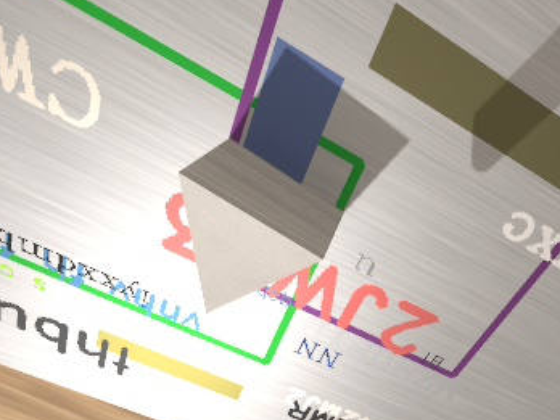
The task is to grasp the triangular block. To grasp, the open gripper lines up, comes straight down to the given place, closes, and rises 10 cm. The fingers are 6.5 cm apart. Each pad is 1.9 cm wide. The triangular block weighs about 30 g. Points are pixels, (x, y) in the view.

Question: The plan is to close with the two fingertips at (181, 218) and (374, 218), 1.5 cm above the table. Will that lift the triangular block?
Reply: Yes.
